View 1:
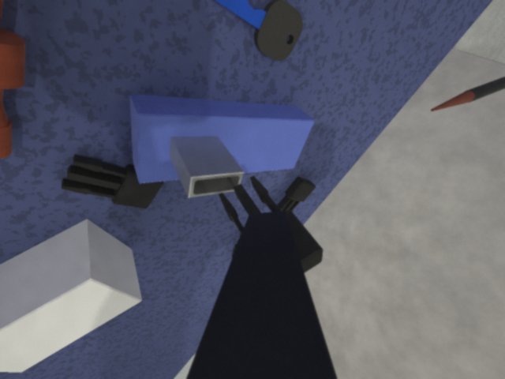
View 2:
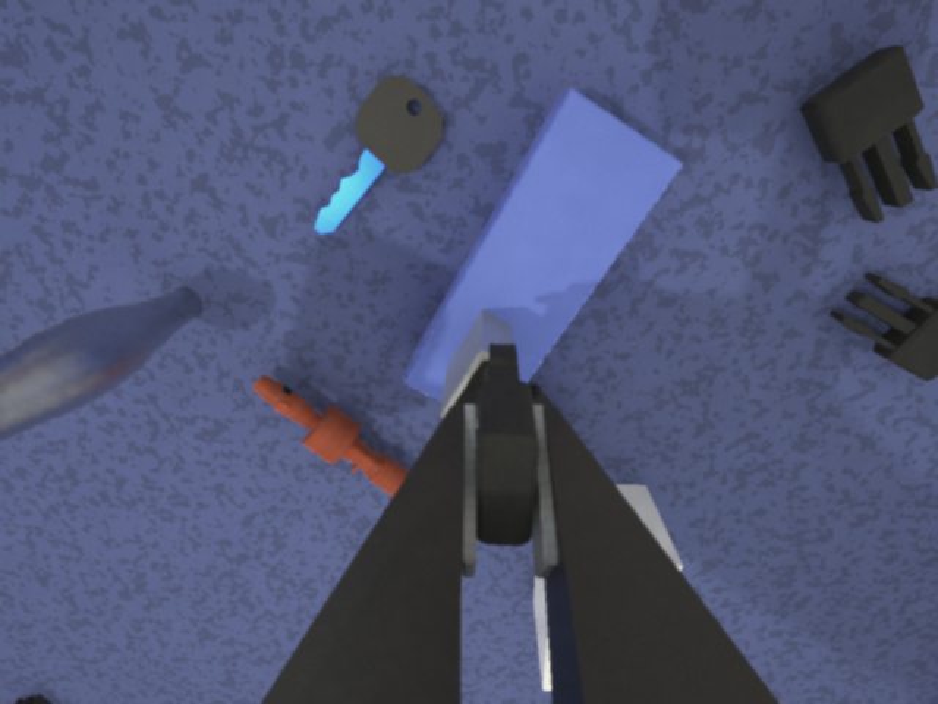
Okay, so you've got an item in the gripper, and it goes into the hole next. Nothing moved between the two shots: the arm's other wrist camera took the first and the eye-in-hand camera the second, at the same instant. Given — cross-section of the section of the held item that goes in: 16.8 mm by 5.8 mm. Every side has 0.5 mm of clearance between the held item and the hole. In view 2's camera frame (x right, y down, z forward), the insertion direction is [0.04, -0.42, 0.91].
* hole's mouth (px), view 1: [217, 185]
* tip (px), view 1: [238, 189]
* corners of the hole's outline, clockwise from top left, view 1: [194, 180], [240, 175], [236, 189], [192, 195]
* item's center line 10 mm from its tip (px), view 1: [250, 207]
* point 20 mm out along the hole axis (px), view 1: [240, 224]
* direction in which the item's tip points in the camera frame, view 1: [-0.46, -0.63, 0.62]
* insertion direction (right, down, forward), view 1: [-0.46, -0.64, 0.61]
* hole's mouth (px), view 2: [477, 394]
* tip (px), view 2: [501, 375]
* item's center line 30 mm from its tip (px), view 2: [504, 460]
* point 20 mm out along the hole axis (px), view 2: [475, 446]
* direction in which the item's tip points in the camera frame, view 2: [0.05, -0.42, 0.91]
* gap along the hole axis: 2 mm
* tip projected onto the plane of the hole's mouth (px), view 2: [500, 370]
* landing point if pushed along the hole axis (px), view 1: [235, 185]
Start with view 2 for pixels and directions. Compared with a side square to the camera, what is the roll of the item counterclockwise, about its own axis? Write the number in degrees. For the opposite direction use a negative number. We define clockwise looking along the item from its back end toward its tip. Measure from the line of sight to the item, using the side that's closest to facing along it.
-4
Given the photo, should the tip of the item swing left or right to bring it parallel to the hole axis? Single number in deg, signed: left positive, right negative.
+1
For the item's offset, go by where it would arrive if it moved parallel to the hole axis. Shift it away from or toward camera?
Away
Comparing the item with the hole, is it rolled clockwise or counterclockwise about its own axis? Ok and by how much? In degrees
counterclockwise, 29°
